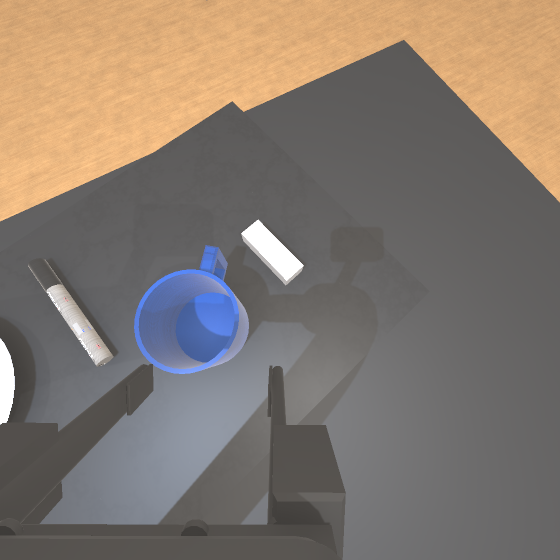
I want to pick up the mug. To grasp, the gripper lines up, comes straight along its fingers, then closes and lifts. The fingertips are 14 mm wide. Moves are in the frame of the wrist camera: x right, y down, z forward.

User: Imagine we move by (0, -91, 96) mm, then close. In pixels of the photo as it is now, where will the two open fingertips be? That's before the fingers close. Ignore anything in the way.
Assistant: (208, 230) and (274, 231)

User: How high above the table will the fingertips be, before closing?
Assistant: 81 mm

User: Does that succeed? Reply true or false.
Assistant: false

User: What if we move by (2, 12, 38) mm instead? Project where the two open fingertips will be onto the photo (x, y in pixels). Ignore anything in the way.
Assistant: (186, 373) and (275, 374)

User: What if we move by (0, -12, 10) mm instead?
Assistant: (162, 348) and (269, 349)

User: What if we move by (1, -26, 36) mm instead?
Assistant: (183, 314) and (272, 315)

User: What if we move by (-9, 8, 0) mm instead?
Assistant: (135, 392) and (251, 393)

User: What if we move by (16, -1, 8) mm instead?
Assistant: (192, 368) and (301, 370)

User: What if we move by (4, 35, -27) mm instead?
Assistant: (129, 495) and (277, 495)

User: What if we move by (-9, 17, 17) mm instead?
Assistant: (152, 396) and (254, 397)

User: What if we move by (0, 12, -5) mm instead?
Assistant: (148, 407) and (268, 408)
